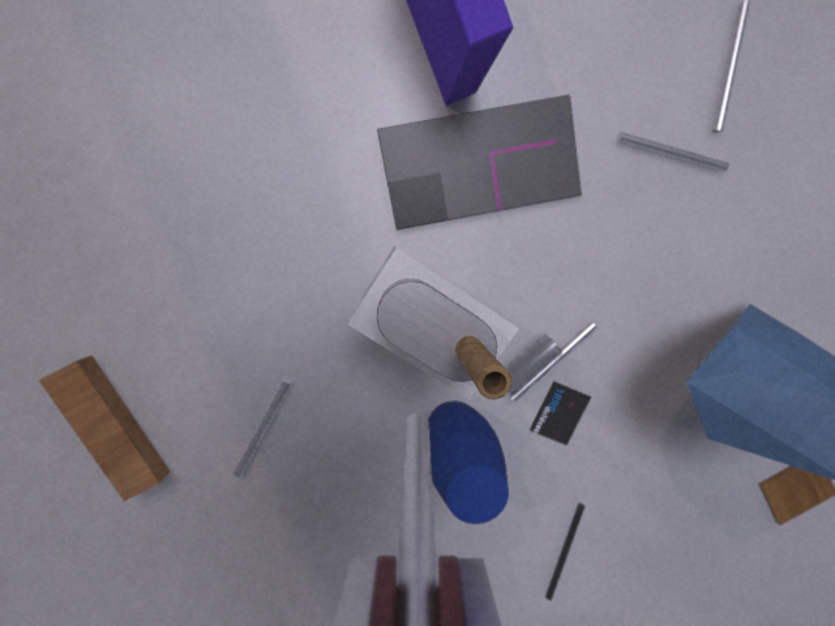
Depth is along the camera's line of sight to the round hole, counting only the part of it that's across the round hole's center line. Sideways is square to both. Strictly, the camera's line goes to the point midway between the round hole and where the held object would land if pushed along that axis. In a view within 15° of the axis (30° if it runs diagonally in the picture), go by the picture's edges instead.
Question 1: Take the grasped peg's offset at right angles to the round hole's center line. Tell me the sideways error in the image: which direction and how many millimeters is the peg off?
Left, 19.8 mm
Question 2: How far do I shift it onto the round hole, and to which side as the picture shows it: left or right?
19.8 mm to the right
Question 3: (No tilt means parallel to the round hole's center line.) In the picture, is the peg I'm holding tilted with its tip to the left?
No
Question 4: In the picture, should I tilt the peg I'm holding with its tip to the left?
Yes
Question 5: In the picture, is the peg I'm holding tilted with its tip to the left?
No
